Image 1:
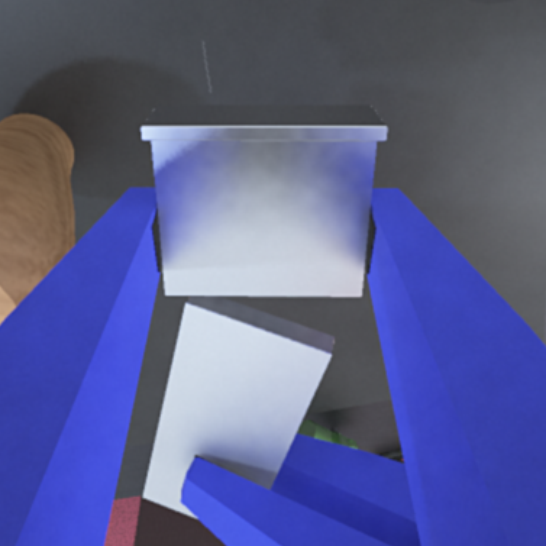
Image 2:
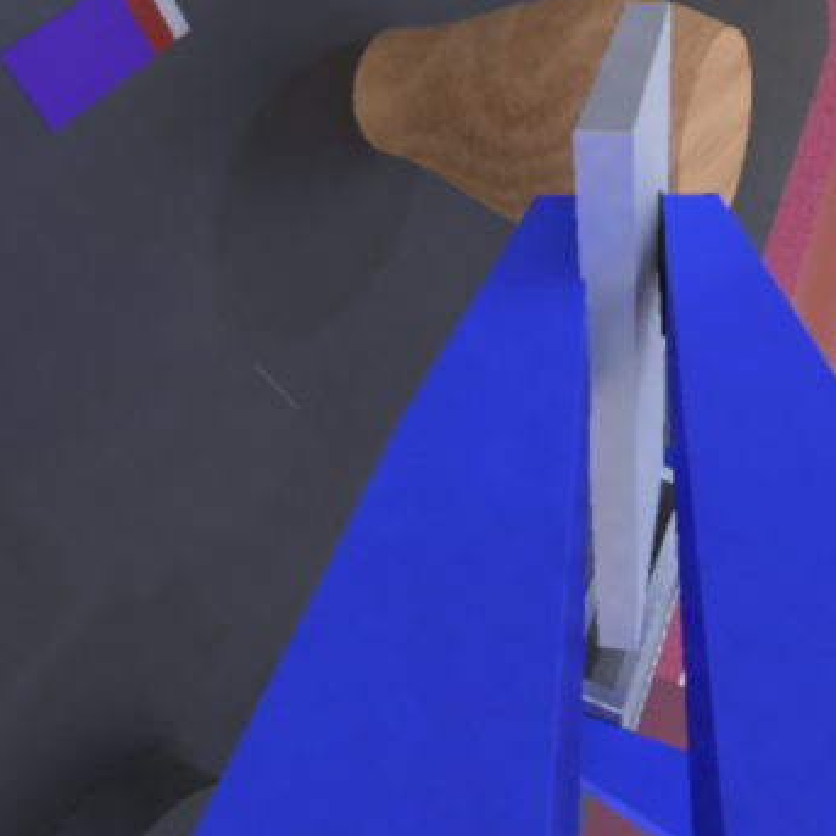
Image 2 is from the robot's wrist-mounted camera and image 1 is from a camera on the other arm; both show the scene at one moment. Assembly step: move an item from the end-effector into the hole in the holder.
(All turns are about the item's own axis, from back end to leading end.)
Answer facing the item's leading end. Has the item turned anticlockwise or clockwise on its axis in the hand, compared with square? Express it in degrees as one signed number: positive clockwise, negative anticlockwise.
-8
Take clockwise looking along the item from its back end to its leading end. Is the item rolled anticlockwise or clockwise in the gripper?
clockwise
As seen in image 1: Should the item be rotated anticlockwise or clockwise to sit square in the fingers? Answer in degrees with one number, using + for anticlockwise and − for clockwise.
-8
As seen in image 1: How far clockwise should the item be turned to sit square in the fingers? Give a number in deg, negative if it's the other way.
8
